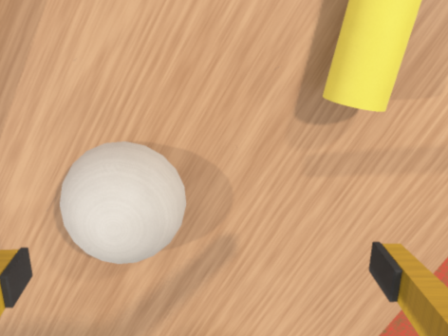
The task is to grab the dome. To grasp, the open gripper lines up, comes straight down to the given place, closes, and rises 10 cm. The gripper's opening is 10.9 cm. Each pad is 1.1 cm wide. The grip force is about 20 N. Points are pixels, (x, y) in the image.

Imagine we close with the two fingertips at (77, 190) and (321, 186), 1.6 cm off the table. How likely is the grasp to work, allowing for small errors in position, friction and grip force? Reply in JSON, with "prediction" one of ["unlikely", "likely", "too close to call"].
{"prediction": "unlikely"}
